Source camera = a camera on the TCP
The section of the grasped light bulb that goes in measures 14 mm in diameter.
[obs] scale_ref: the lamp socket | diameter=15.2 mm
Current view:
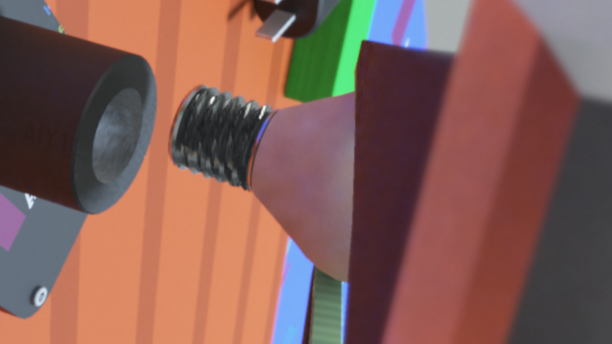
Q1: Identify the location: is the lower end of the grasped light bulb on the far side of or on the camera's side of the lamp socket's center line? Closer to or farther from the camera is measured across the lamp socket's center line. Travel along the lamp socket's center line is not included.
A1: far side

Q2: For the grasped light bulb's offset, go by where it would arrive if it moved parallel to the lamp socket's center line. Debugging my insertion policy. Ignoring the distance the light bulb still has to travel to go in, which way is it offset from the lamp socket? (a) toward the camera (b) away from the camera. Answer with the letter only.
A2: b

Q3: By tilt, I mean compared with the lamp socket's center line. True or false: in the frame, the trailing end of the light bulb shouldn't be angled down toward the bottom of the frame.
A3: True

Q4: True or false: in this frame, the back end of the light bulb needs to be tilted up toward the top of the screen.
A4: True

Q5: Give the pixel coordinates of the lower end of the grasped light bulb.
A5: [188, 125]

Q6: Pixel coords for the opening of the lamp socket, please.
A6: [118, 135]

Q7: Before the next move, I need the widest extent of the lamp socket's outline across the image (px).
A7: 99

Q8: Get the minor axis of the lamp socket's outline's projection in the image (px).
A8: 43

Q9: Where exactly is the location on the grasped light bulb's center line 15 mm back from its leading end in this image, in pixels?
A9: [276, 154]

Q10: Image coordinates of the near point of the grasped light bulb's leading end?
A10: [172, 119]

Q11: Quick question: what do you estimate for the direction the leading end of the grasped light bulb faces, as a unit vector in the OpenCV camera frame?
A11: [-0.93, -0.30, 0.19]

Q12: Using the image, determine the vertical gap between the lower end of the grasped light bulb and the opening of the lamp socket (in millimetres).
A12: 9.0

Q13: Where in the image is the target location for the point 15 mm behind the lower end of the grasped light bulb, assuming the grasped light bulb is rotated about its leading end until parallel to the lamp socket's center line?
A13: [278, 151]

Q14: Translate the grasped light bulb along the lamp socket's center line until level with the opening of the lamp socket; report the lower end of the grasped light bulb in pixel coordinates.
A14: [136, 109]
